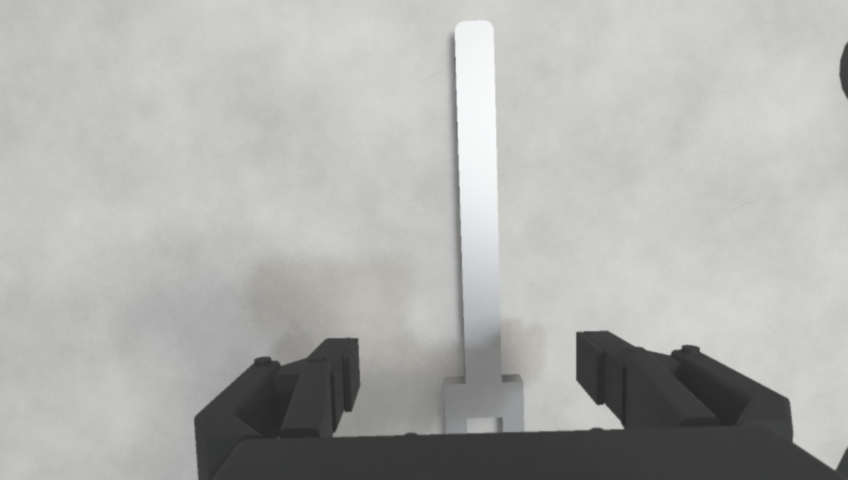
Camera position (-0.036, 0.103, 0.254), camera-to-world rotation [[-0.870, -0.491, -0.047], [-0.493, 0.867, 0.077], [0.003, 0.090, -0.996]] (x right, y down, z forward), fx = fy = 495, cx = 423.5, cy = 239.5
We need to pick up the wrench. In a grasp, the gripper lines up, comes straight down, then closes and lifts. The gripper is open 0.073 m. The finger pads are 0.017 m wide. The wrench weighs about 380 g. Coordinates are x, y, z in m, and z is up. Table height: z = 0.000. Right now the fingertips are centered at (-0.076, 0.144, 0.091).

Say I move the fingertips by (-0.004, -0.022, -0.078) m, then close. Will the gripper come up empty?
Yes

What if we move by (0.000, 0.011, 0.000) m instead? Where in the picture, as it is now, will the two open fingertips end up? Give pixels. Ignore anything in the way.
(344, 388) and (559, 382)

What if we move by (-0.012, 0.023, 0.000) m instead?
(358, 436) and (571, 430)
